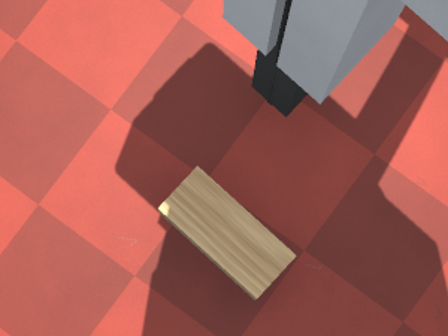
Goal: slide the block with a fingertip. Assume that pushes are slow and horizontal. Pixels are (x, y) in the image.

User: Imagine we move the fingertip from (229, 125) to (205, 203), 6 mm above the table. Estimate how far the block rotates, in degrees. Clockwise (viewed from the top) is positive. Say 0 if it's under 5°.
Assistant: -37
